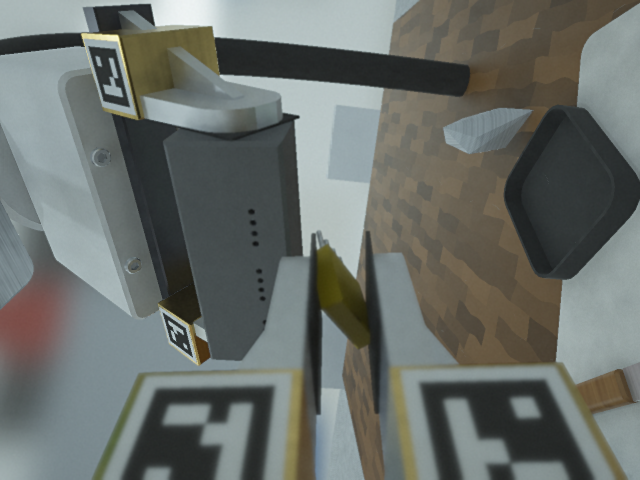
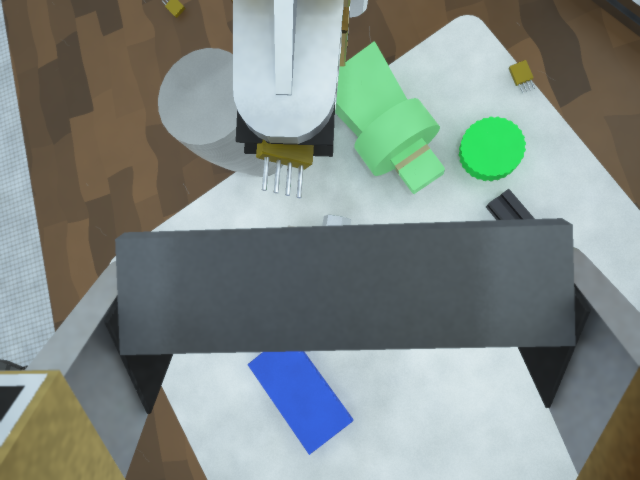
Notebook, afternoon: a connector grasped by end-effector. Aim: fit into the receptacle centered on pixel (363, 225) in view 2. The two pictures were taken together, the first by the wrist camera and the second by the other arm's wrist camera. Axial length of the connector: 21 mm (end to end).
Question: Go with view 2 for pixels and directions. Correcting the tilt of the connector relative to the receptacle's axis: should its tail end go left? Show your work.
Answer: Tip at (281, 193)
10 mm back along its center line: (285, 148)
If it were straight, that would be at (280, 144)
The difference has a component of 4.4 px right
At about 4.88 px/mm, that's 4.4 / 4.88 = 0.9 mm
Its tail end leans asin(0.9 / 10) = 5° that way, so its tip points left
Answer: yes
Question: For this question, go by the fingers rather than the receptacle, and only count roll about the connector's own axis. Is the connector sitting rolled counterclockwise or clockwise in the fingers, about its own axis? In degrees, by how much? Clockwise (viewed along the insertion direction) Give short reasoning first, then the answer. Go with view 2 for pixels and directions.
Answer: Across its tip, its midline runs from (262, 189) to (300, 197)
Square in the fingers, that would run from (261, 192) to (302, 195)
So it's rolled about 28° counterclockwise
Answer: 28 deg counterclockwise
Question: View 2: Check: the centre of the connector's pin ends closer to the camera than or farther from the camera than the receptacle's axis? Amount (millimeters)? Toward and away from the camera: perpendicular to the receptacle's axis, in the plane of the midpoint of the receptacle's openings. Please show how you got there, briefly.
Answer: View 2: tip at (281, 193), receptacle at (363, 225)
View 1: tip at (329, 245), receptacle at (261, 285)
Let g be the gap along the axis, d the offset away from view 2's camera, and s the offset to the right in view 2
s ≈ -14.5 mm
In view 2 it looks 7.0 mm out along the axis: 1.0 g - 0.01 d = 7.0
In view 1 it looks 9.5 mm across the axis (right is positive): 0.91 d + 0.42 s = 9.5
Solving: g = 7.2 mm, d = 17.1 mm
Answer: 17.1 mm farther
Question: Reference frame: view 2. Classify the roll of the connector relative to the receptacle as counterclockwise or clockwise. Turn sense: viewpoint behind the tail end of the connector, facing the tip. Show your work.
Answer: Across its tip, its midline runs from (262, 189) to (300, 197)
Matched to the receptacle, that would run from (261, 193) to (302, 194)
So it's rolled about 30° counterclockwise
Answer: counterclockwise
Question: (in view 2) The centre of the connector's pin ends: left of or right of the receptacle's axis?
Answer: left
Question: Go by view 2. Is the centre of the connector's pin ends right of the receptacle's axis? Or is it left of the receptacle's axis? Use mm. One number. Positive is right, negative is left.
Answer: -14.5
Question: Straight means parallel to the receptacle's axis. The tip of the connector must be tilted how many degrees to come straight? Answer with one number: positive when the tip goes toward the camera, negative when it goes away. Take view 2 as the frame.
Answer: -13°
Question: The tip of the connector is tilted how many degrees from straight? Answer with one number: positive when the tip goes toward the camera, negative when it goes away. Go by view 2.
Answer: +13°
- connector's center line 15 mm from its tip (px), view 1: (343, 299)
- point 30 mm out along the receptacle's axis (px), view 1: (221, 393)
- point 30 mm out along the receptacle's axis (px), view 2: (357, 40)
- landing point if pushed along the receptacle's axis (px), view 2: (283, 229)
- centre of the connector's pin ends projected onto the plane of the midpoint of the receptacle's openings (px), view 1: (332, 227)
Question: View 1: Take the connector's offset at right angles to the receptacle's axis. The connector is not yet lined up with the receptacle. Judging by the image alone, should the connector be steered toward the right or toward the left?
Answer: Toward the left
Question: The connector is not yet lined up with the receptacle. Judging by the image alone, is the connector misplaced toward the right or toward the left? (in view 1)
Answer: Toward the right
